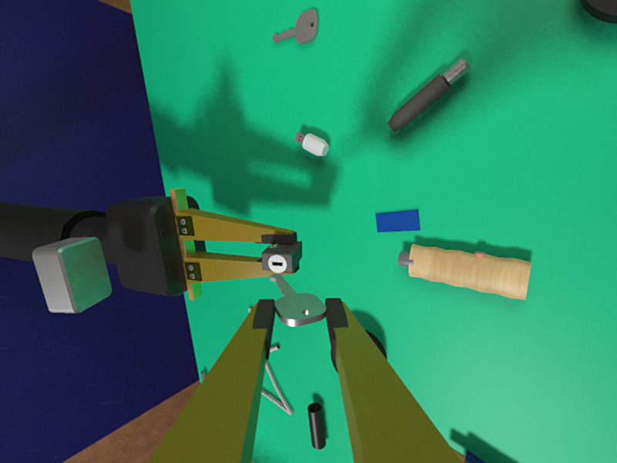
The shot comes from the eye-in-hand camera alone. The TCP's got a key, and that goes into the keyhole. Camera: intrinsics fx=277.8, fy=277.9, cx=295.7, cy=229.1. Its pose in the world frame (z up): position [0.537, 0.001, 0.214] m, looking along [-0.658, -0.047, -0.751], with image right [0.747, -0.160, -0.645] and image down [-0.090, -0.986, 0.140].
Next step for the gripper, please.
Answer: Swing the key's tail end 35.9° left, pivoting on its tip. Shift the key 3.6 mm left. Then guide it straight in.
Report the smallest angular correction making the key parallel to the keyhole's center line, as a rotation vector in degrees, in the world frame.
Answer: [-9, -35, -2]
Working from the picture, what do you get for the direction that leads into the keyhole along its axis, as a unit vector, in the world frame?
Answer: [-0.42, 0.17, -0.89]
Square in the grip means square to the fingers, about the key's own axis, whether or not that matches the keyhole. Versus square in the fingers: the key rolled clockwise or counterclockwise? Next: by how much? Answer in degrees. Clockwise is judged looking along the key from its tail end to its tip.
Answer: clockwise, 0.3°
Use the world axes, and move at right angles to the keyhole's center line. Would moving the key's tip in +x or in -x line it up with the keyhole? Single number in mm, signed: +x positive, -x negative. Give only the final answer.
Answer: -3.1
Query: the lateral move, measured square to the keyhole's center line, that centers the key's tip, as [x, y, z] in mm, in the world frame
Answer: [-3.1, 1.0, 1.7]
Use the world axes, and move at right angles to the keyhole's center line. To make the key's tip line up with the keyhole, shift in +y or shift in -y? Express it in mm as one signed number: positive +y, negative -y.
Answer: 1.0
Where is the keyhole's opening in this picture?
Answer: [277, 263]
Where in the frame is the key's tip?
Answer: [274, 275]
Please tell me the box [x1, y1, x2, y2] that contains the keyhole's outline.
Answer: [272, 261, 282, 266]
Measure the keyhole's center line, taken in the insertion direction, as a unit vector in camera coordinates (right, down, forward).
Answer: [0.23, -0.25, 0.94]
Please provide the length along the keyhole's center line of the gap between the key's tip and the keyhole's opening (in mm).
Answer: 18.9 mm
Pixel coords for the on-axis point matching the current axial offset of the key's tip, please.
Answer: [268, 274]
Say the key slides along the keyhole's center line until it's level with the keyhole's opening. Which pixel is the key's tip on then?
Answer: [282, 264]
